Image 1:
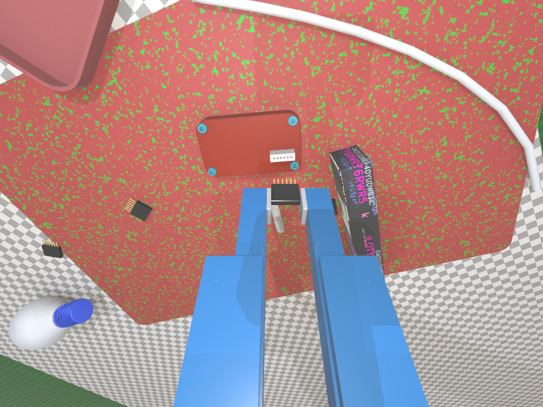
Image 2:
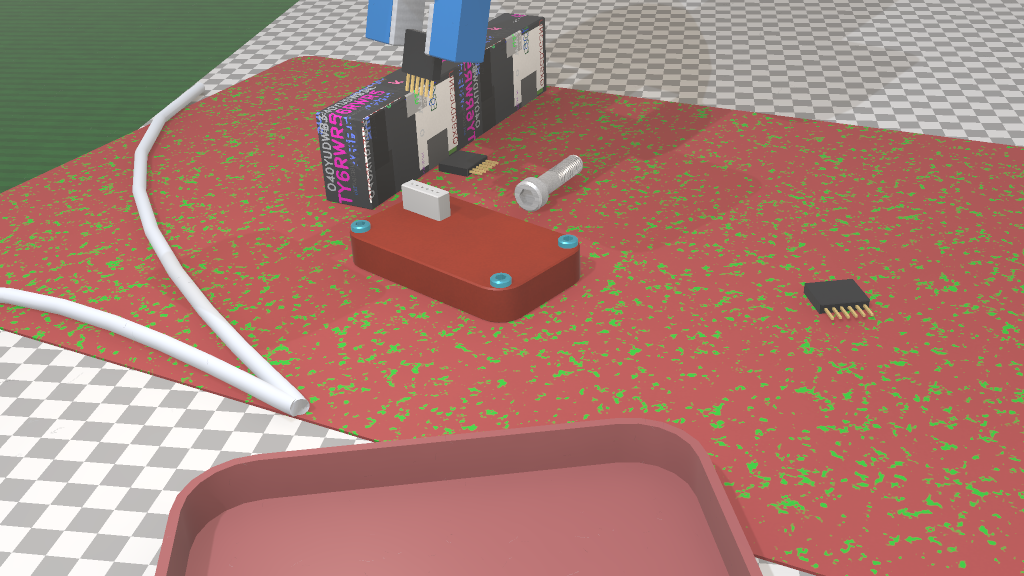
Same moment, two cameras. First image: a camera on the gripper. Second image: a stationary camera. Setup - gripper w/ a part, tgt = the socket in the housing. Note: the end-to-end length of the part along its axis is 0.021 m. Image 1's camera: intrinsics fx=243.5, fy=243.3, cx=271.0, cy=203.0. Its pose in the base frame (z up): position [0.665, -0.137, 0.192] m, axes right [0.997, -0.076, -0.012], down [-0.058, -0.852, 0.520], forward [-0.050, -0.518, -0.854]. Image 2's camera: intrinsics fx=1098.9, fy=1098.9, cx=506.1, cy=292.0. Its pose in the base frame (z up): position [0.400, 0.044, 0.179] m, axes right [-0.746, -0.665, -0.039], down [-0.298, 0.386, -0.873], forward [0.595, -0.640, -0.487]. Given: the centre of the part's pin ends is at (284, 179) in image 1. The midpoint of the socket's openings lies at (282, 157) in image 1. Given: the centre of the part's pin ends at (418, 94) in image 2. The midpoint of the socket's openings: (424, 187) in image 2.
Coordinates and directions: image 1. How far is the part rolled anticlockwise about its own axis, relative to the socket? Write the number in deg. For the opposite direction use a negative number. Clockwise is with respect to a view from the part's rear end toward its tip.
-5

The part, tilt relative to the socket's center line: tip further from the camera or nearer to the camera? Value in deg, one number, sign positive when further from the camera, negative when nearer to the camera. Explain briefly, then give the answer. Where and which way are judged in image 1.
Tip at (284, 179)
20 mm back along its center line: (285, 202)
If it were straight, that would be at (285, 195)
The difference has a component of 7.6 px further from the camera
At about 1.56 px/mm, that's 7.6 / 1.56 = 4.9 mm
Its rear end leans asin(4.9 / 20) = 14° that way, so its tip points nearer to the camera
=> -14

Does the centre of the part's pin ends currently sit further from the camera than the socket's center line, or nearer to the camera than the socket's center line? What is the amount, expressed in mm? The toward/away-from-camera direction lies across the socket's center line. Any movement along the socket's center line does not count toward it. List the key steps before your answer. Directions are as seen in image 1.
Image 1: tip at (284, 179), socket at (282, 157)
Image 2: tip at (418, 94), socket at (424, 187)
Let g be the gap along the axis, d the offset away from image 1's camera, and s the offset to the right in image 1
s ≈ 0.1 mm
In image 1 it looks 13.0 mm out along the axis: 0.36 g + 0.93 d = 13.0
In image 2 it looks 31.9 mm out along the axis: 0.92 g + 0.28 d + 0.29 s = 31.9
Solving: g = 34.4 mm, d = 0.6 mm
=> further, 0.6 mm
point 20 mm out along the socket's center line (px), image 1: (283, 168)
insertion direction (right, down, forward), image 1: [0.01, -0.52, 0.85]
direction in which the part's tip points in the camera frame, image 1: [0.00, -0.71, 0.70]
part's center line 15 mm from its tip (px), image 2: (423, 50)
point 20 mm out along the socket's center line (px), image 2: (420, 134)
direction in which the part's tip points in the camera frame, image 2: [-0.13, 0.94, 0.32]
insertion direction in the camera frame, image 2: [0.04, 0.87, 0.49]
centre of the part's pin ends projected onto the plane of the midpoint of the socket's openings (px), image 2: (426, 187)
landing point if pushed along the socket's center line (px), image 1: (282, 158)
